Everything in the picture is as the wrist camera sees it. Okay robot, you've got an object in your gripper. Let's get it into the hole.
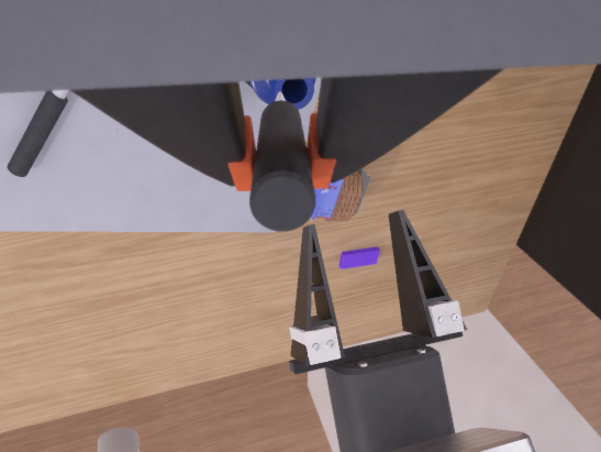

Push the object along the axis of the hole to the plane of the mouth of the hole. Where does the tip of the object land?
[278, 91]
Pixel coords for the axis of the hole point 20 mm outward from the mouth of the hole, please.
[300, 98]
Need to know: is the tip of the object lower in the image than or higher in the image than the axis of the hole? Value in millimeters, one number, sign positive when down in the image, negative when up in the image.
+0.6
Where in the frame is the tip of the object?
[280, 93]
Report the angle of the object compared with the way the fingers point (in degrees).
44
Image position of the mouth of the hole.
[294, 89]
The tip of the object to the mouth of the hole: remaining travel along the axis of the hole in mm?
Can't tell exactly from nearly end-on: roughly 0 to 17 mm. A side view would help.
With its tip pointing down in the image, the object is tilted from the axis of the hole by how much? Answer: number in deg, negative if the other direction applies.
0
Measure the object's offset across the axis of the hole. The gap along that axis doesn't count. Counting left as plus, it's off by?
7.7 mm
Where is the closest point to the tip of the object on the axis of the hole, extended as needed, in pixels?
[296, 92]
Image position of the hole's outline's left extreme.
[281, 90]
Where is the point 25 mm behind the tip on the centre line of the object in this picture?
[280, 105]
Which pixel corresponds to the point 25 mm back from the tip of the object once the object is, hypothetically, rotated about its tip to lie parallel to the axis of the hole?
[285, 105]
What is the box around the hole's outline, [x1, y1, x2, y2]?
[281, 76, 307, 103]
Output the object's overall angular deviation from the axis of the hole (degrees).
5
